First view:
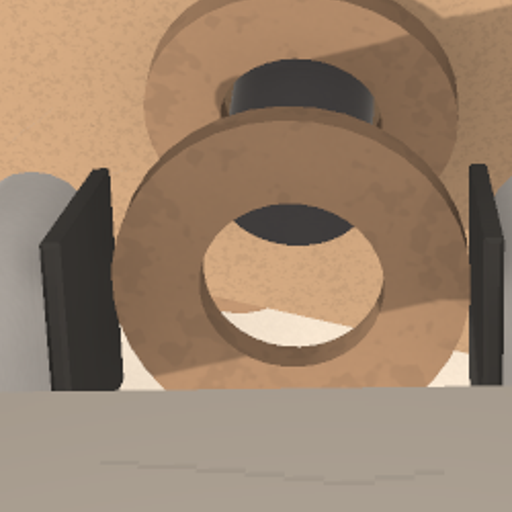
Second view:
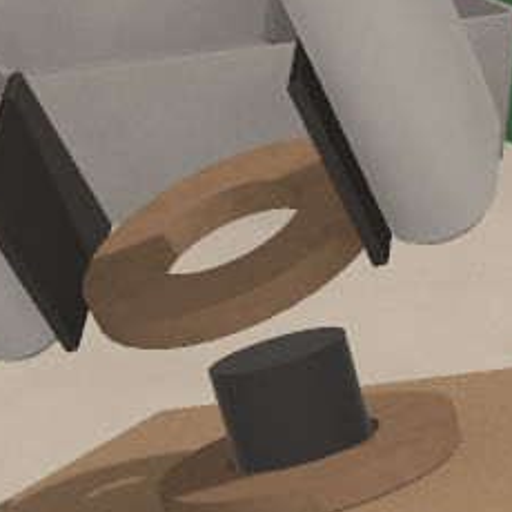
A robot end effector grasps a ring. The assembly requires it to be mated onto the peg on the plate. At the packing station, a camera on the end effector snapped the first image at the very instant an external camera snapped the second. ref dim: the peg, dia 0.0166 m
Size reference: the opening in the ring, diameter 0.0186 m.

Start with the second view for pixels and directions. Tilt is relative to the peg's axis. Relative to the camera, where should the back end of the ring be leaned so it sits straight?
Away from the camera
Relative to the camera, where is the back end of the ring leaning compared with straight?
Toward the camera
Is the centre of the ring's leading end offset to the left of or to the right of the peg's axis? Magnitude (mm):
1.2 mm left
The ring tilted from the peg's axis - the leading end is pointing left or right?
Right
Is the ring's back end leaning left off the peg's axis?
Yes
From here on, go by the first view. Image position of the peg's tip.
(293,192)
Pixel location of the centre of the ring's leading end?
(294,268)
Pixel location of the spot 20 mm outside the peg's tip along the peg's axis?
(278,331)
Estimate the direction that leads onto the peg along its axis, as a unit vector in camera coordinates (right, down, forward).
[0.02, -0.69, 0.73]
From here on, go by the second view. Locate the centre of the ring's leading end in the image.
(238,255)
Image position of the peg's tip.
(276,350)
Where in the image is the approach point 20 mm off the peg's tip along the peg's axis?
(229,184)
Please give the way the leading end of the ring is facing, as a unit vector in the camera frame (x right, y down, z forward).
[0.45, 0.73, 0.52]
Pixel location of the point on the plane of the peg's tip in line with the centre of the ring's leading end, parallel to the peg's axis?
(266,354)
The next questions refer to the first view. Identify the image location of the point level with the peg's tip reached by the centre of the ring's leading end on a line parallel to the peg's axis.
(302,188)
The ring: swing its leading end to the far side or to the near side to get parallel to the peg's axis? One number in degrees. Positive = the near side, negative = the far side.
19
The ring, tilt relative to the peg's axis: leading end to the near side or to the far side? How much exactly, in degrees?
19 degrees to the far side
